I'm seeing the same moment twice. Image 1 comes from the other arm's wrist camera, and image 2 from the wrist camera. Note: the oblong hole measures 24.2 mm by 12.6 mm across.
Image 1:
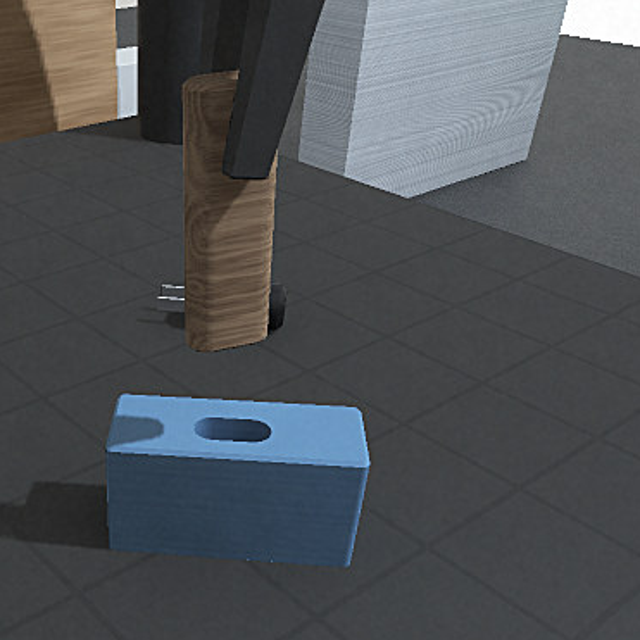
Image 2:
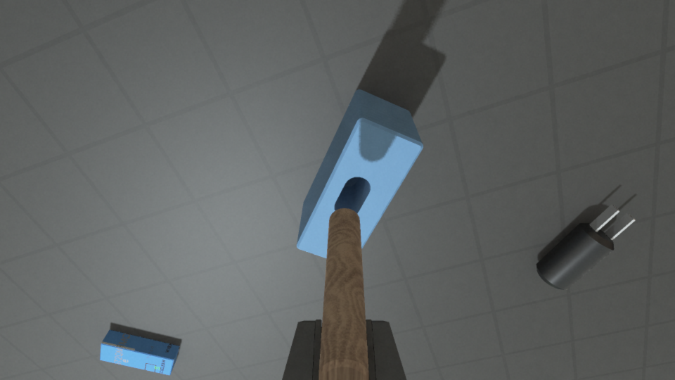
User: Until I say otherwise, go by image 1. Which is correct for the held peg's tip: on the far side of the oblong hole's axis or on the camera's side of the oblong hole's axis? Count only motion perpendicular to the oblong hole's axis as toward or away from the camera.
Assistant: camera's side
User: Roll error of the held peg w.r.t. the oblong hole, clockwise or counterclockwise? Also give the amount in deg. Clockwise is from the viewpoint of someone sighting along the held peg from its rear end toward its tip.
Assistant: counterclockwise, 23°
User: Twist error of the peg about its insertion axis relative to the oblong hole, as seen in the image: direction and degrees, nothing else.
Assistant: counterclockwise 23°
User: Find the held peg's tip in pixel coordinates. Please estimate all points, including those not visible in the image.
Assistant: (226, 340)
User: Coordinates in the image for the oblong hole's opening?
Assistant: (232, 429)
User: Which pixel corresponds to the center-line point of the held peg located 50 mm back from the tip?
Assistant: (230, 160)
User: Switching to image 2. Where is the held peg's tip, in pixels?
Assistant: (344, 232)
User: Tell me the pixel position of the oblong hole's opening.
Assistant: (352, 198)
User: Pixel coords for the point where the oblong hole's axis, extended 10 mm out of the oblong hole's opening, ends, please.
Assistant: (352, 209)
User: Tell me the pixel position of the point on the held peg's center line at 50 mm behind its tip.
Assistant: (343, 332)
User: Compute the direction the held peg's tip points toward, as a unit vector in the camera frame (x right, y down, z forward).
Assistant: [0.02, -0.48, 0.88]
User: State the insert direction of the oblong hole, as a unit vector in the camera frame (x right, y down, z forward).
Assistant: [0.01, -0.52, 0.85]
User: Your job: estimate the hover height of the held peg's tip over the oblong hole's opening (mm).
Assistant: 34 mm
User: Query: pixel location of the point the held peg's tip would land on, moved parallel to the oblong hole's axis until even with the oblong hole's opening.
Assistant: (344, 187)
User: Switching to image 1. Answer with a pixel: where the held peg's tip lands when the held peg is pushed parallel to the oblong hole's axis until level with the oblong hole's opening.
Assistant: (220, 439)
